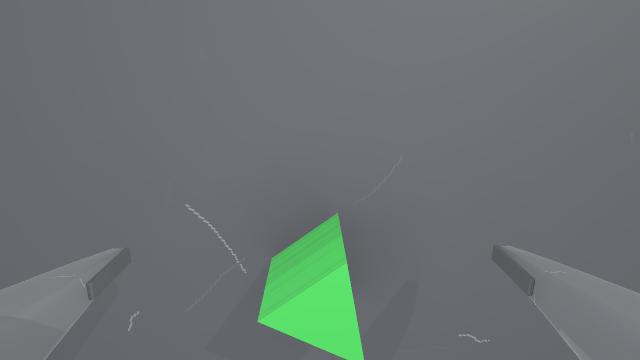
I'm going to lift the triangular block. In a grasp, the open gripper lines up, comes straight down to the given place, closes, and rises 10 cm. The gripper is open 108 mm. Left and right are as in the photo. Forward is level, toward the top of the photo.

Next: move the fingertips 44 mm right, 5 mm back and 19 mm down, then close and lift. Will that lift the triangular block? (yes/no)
no

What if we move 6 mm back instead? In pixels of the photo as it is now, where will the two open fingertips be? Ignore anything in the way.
(133, 271) and (489, 268)
